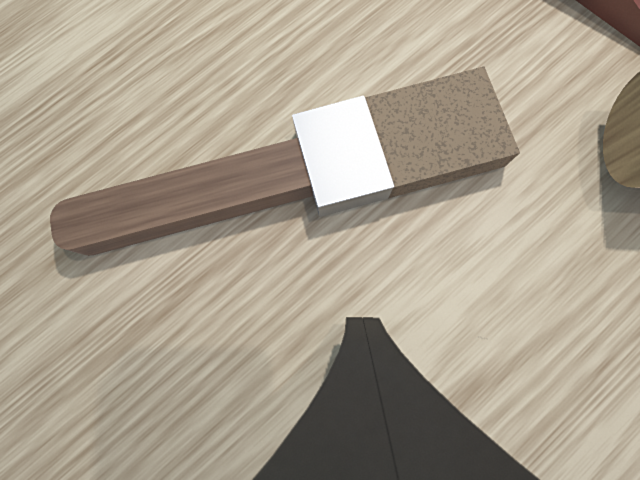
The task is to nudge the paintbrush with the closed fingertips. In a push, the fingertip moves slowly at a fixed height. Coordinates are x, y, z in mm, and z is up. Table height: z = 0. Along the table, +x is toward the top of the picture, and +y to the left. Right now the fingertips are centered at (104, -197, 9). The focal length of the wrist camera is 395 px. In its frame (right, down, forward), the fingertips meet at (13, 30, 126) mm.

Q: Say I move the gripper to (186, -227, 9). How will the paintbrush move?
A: It slides, and turns counterclockwise by about 20° (seen from above).
